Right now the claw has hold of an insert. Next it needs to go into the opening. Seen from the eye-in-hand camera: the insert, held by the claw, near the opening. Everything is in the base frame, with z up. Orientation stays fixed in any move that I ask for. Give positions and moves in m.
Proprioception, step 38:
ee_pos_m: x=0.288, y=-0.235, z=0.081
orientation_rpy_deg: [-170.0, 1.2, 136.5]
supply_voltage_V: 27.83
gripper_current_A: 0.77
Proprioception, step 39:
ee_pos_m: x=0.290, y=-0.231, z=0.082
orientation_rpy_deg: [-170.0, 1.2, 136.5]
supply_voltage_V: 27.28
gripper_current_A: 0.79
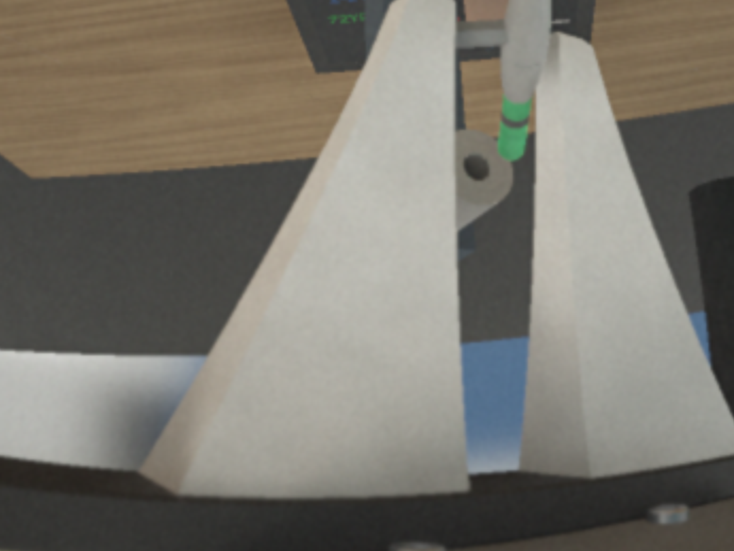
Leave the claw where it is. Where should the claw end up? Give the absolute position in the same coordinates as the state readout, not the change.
x=0.290, y=-0.231, z=0.082
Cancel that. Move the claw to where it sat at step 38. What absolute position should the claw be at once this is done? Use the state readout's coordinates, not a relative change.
x=0.288, y=-0.235, z=0.081
